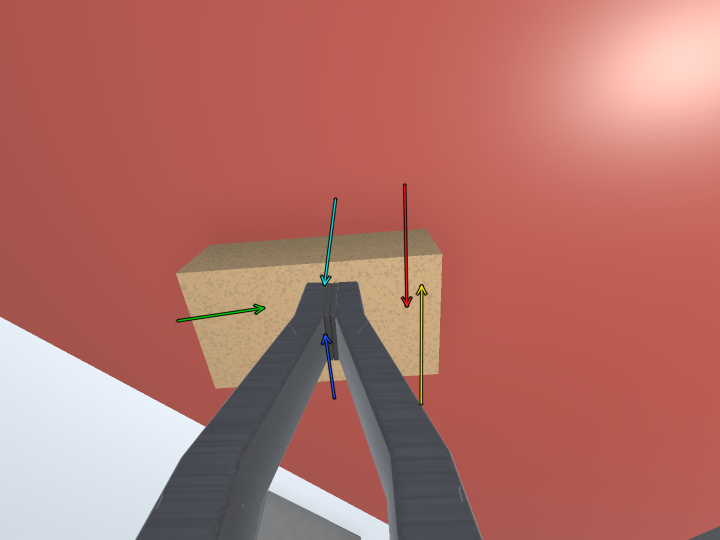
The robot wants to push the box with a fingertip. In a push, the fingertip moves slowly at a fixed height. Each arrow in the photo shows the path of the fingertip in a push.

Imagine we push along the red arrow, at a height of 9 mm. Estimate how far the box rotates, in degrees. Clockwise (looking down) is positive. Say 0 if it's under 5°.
40
